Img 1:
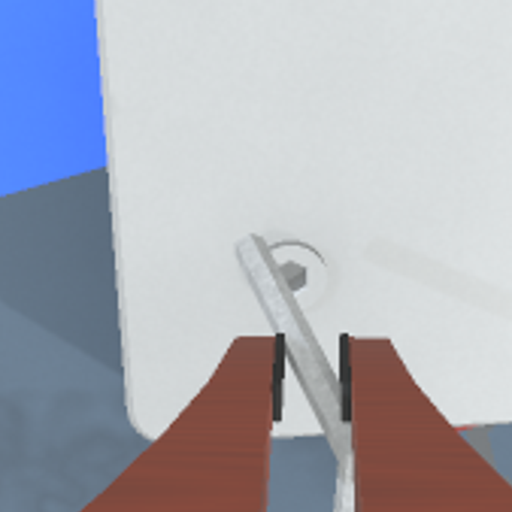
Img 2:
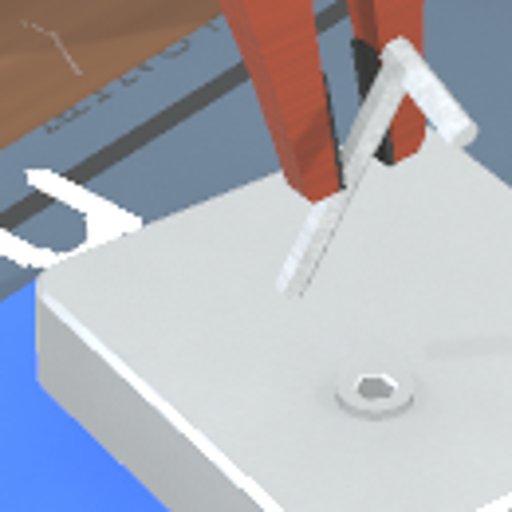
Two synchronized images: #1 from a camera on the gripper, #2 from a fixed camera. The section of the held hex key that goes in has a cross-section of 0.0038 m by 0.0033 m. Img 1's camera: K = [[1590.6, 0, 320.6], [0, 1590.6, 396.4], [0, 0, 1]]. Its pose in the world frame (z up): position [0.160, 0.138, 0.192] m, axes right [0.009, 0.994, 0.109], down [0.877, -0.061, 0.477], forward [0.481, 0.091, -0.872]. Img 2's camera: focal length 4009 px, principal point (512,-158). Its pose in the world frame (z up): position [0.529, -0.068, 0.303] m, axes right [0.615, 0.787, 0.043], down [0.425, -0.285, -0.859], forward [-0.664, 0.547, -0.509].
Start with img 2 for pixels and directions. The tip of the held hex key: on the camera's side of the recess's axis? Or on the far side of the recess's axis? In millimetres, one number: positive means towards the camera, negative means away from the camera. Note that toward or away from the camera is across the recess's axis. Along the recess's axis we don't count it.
-4.2

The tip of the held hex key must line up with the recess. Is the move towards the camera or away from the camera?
towards
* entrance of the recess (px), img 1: (290,279)
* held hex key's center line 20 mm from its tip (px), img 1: (306,358)

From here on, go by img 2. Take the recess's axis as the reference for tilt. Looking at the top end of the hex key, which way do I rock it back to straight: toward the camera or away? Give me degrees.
Away from the camera, 4.1°
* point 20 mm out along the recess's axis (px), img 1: (306,353)
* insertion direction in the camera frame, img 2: [-0.04, 0.86, 0.51]
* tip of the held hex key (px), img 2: (289,288)
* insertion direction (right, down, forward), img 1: [-0.11, -0.48, 0.87]
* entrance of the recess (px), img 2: (374,386)
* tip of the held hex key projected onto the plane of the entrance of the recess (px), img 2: (288,361)
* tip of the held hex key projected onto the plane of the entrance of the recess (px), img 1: (242,210)
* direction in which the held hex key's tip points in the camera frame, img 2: [-0.38, 0.76, 0.52]
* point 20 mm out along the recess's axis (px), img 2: (379,244)

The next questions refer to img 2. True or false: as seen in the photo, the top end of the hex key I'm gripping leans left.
False

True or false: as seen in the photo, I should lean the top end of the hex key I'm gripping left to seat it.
True
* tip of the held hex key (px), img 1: (248,245)
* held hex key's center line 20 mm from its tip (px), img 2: (352,161)

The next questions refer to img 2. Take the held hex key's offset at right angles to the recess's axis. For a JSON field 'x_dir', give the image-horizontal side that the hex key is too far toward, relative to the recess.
left

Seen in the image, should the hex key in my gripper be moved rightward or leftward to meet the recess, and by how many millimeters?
Rightward, 10.0 mm

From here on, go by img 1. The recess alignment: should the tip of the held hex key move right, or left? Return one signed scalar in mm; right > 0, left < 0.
+4.0

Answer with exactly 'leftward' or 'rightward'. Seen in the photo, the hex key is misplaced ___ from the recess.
leftward
